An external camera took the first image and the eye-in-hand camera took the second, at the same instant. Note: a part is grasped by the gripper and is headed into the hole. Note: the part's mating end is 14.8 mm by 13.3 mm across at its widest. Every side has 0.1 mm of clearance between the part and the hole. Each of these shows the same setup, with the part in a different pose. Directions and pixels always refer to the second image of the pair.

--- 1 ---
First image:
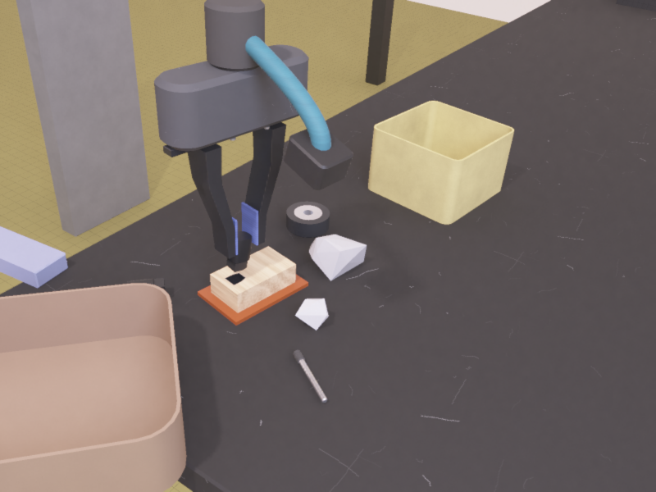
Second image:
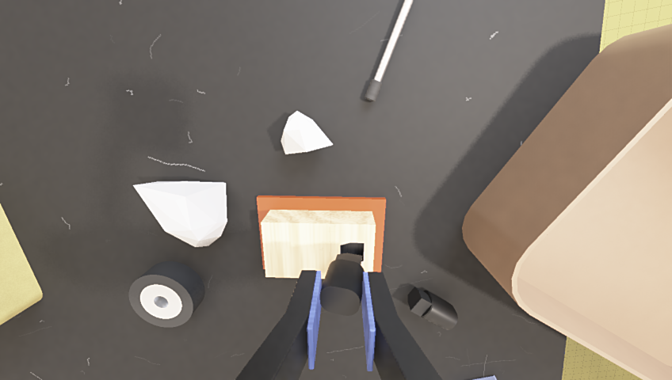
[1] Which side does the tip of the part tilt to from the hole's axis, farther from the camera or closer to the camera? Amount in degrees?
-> 1 deg farther
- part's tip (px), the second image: (348, 263)
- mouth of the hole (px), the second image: (352, 252)

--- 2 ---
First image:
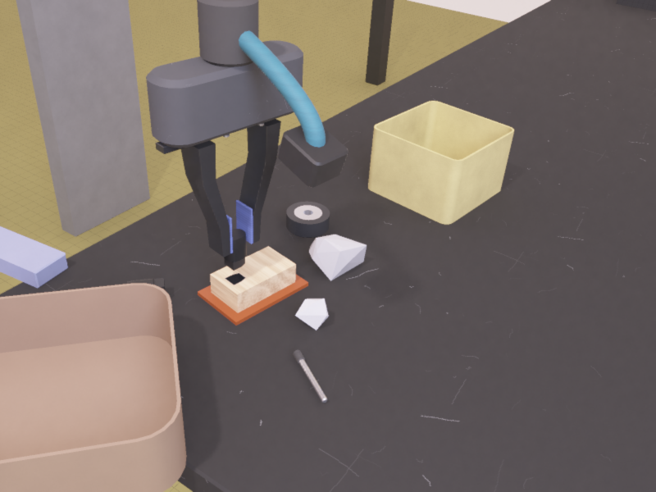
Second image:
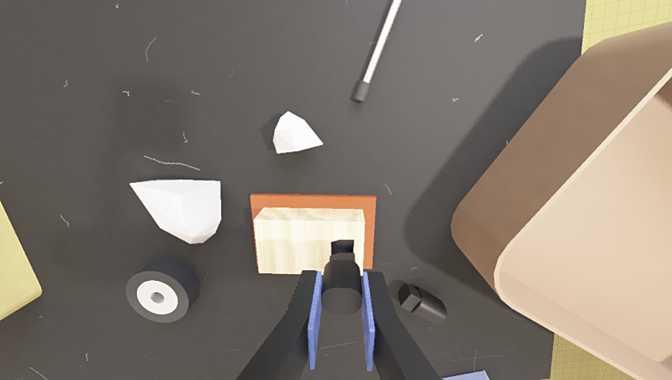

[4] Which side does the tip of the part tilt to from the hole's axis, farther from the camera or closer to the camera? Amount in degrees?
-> 0 deg
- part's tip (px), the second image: (342, 262)
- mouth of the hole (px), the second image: (342, 248)

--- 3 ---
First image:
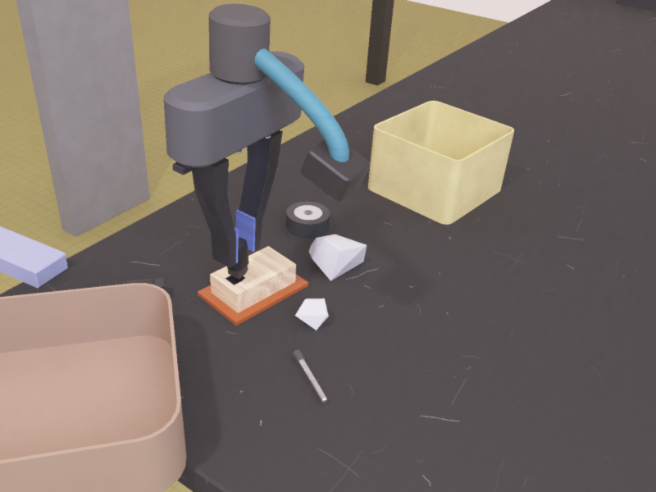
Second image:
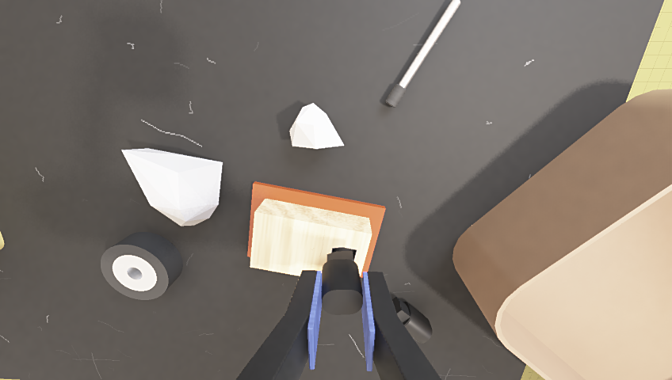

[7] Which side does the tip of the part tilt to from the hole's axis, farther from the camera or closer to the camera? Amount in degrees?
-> 1 deg closer
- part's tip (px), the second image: (339, 260)
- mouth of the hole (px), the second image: (342, 256)
